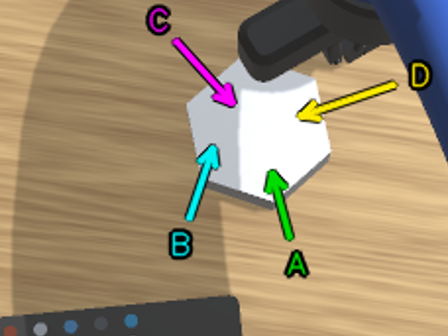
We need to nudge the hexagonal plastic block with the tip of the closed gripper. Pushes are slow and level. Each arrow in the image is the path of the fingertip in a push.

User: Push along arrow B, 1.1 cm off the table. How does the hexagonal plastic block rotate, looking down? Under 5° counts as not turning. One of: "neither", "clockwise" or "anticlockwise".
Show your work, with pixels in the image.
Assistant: The push goes from [189, 218] to [213, 148].
In the image, it goes mostly up.
The center of mass is at [258, 133].
The push's line passes left of the center of mass.
Pushing up, left of the center of mass, turns it clockwise.
Answer: clockwise
